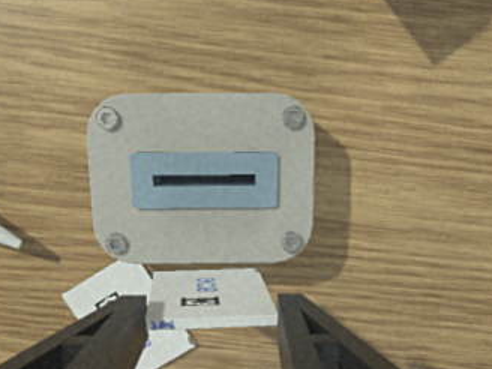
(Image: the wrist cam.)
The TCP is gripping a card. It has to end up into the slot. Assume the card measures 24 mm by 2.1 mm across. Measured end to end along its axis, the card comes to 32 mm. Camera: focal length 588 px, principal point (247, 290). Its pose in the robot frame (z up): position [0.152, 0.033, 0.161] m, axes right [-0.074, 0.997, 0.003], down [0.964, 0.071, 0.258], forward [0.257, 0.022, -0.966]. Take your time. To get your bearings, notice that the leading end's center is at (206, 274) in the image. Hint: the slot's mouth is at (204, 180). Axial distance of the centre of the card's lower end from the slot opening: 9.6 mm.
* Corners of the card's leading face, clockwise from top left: (153, 271), (257, 268), (257, 276), (154, 280)
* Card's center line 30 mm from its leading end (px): (212, 319)
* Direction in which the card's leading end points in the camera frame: [-0.10, -0.30, 0.95]
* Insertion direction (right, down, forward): [0.00, -0.26, 0.97]
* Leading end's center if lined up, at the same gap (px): (201, 183)
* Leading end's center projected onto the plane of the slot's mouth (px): (208, 265)

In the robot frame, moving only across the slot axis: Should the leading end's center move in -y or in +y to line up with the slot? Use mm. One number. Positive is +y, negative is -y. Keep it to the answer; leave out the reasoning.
-2.3

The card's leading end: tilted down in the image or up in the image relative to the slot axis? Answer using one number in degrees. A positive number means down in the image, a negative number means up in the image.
-3

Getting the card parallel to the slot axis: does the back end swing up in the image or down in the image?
Up

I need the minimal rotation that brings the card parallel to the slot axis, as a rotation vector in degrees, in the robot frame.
[6, -2, 0]

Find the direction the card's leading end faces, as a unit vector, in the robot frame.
[-0.04, -0.10, -0.99]

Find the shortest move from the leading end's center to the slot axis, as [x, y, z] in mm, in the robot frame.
[-20.7, -2.3, 0.0]

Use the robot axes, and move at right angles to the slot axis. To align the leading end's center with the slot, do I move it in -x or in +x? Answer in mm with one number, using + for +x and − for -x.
-20.7

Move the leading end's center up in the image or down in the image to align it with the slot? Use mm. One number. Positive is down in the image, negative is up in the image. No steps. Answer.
-20.8

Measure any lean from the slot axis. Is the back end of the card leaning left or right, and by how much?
Right, 6°
